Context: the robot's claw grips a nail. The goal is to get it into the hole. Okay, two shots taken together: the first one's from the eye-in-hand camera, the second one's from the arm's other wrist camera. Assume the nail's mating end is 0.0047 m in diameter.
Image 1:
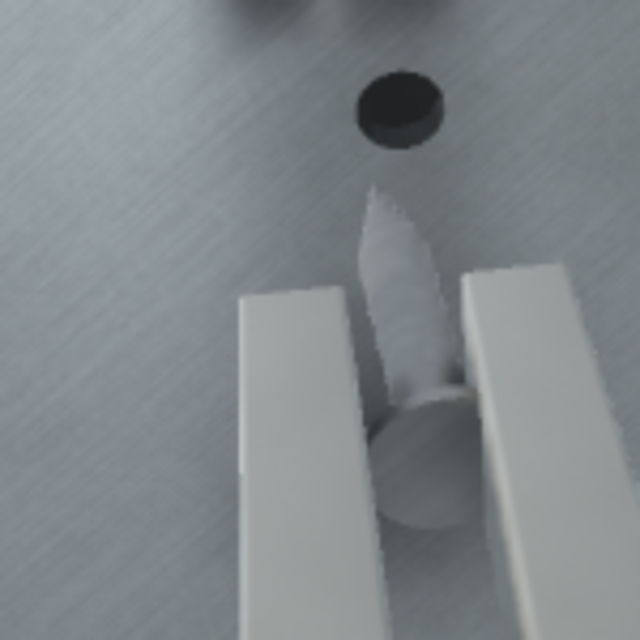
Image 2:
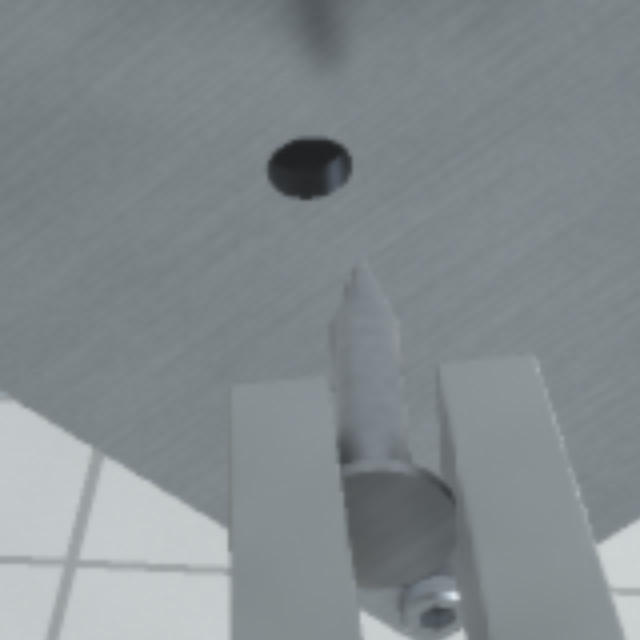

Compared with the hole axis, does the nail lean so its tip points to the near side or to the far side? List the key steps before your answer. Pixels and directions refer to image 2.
If it were straight, the nail would be seen about 47° from end-on
It's seen about 40° from end-on
Its tail end leans 47 - 40 = 7° to the near side, so its tip points to the far side
=> Far side
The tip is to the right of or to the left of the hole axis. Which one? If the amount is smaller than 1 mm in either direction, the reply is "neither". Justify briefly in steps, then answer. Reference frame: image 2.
Tip at (360, 261), hole at (309, 168)
Gap along the axis ≈ 9.7 mm
Pushed straight in, it lands at (345, 165)
Its miss has a component of 36.1 px right
Scale that way ≈ 13.67 px/mm
Offset = 36.1 / 13.67 = 2.6 mm
=> Right
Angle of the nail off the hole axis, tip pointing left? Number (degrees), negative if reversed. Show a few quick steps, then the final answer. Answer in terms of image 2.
Tip at (360, 261)
20 mm back along its center line: (373, 462)
If it were straight, that would be at (393, 485)
The difference has a component of 16.8 px left
At about 15.51 px/mm, that's 16.8 / 15.51 = 1.1 mm
Its tail end leans asin(1.1 / 20) = 3° that way, so its tip points right
=> -3
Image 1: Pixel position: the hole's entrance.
(400, 110)
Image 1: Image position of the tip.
(375, 189)
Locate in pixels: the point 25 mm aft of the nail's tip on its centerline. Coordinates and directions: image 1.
(444, 451)
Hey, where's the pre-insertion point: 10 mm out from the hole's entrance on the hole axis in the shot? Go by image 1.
(415, 187)
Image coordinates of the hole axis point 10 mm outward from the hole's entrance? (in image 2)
(323, 267)
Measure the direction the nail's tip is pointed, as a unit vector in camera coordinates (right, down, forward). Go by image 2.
[-0.05, -0.55, 0.83]
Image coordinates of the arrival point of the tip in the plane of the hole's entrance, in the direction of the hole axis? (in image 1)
(362, 114)
